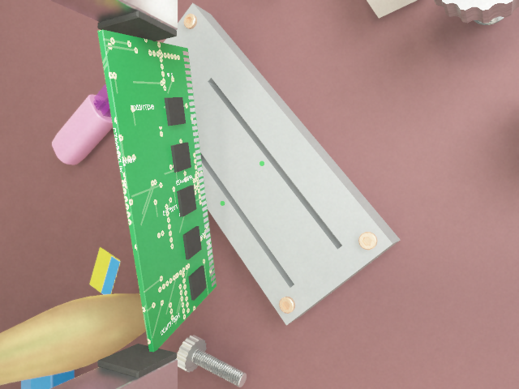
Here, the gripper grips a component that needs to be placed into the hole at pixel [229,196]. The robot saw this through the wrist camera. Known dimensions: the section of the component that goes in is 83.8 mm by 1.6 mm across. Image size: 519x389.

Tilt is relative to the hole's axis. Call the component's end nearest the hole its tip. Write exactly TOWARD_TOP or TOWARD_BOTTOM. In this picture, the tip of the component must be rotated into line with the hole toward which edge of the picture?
TOWARD_BOTTOM
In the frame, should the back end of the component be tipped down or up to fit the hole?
up
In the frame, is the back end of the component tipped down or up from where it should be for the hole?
down
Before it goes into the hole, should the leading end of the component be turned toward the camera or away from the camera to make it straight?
toward
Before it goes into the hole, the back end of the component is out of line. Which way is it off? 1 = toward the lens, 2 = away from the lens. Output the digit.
1
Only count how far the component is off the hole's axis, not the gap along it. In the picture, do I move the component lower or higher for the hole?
Move it lower in the picture.
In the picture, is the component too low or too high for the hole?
It's too high in the picture.
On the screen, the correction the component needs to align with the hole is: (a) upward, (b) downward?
(b) downward
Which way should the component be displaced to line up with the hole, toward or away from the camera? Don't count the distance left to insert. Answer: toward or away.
away
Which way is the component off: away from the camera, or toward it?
toward
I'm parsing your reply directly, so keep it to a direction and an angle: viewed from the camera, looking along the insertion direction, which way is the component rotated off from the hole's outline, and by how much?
clockwise 40°
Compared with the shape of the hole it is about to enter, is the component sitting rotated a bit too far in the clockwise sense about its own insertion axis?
Yes
